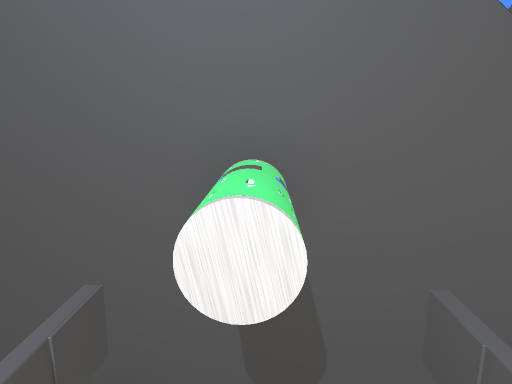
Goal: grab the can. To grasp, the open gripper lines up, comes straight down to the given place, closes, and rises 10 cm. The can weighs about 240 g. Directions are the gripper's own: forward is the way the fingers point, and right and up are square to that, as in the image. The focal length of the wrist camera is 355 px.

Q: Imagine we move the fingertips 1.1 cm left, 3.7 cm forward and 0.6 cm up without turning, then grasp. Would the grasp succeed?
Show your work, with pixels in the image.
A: Open fingertips: [118, 255] and [359, 258]
Their height above the table: 12.9 cm
Way in: clear.
The fingers overlap it by 0.5 cm from their tips.
Width at the pads: 5.2 cm
Once gripped, the pads press on it head-on.
Weight: about 240 g
Center of mass: [248, 217], 0.1 cm horizontally from the middle of where it's gripped
The pads can hold that.
Answer: Yes
